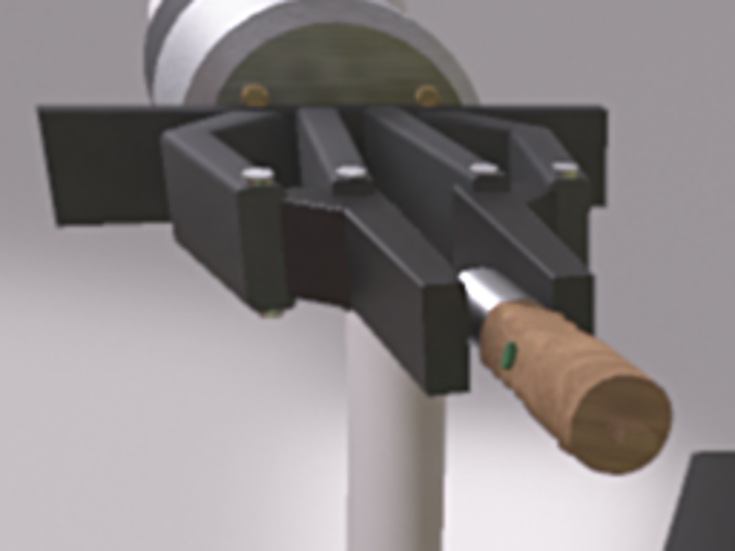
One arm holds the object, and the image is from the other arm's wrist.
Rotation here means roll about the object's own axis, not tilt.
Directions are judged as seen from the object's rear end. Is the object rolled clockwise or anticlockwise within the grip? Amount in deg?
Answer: Anticlockwise, 17°

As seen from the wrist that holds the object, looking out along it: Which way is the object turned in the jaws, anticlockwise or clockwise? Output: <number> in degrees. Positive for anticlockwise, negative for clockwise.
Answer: +17

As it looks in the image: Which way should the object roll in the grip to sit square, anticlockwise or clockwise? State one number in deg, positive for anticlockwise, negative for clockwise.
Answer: +17

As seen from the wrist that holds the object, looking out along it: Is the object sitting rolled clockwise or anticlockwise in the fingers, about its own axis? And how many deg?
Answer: Anticlockwise, 17°
